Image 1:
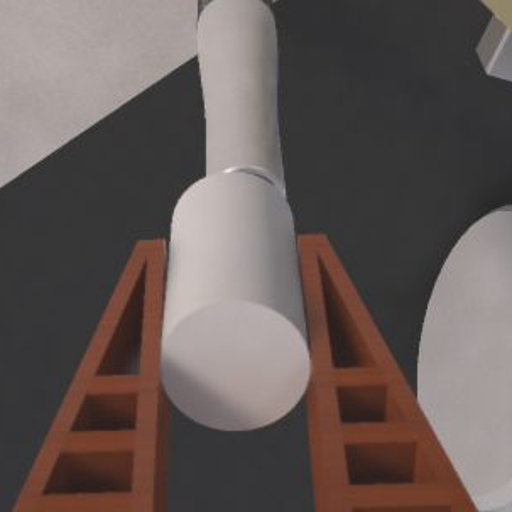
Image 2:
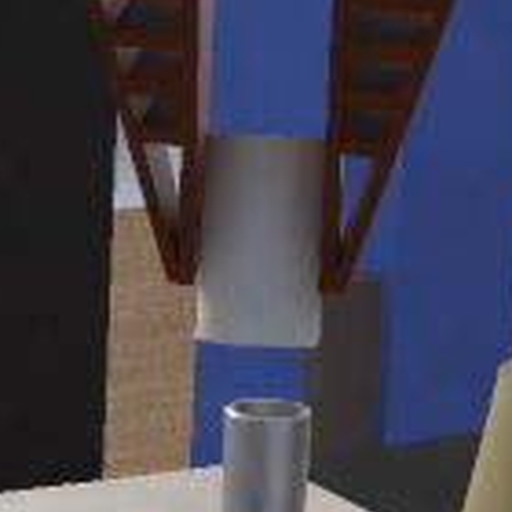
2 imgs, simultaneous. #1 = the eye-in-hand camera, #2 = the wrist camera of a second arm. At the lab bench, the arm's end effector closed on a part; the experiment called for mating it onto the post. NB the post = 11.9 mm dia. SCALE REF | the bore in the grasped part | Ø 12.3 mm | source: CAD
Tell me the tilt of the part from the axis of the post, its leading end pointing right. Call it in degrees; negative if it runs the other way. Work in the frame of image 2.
0
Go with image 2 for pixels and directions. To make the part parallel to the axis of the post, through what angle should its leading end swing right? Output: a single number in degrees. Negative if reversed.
0
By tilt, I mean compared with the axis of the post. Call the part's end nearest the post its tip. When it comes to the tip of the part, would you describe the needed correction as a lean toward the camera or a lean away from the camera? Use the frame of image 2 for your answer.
Away
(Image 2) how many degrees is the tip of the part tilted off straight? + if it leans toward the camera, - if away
+10°
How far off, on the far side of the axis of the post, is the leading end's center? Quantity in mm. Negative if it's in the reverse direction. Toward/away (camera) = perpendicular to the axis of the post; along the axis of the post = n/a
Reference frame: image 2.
+3.0
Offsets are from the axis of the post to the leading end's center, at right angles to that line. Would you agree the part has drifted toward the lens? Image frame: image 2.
No
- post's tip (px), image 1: [246, 199]
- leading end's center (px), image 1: [232, 225]
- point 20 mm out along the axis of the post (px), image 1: [252, 302]
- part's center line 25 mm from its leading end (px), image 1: [234, 345]
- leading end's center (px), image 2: [257, 342]
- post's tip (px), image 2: [268, 408]
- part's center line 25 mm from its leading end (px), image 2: [265, 162]
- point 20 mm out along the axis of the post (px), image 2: [275, 267]
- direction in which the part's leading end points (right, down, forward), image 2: [-0.05, 1.00, 0.02]
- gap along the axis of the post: 8.7 mm
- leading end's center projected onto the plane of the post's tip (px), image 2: [253, 402]
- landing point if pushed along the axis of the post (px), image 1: [231, 184]
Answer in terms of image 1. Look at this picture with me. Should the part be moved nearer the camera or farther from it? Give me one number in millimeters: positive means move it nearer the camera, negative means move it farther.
-2.9 mm
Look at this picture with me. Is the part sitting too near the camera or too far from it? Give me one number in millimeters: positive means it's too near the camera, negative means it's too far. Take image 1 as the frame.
+2.9 mm
